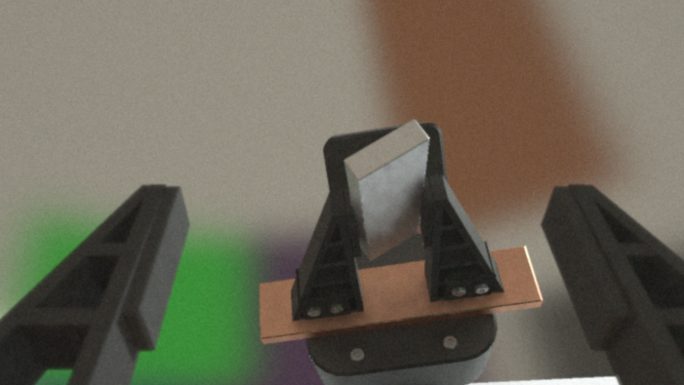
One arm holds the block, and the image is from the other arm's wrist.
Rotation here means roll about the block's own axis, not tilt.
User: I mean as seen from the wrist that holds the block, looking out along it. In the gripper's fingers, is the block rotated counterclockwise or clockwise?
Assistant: Clockwise
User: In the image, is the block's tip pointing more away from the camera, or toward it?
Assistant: Toward
